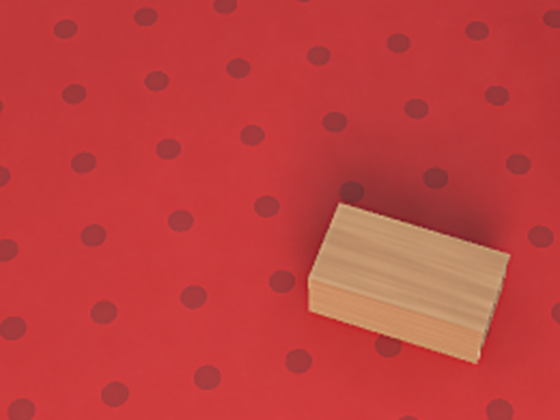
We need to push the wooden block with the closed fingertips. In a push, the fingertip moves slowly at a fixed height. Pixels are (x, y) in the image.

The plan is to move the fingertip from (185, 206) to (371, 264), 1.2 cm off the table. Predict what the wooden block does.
It slides along with almost no turn.
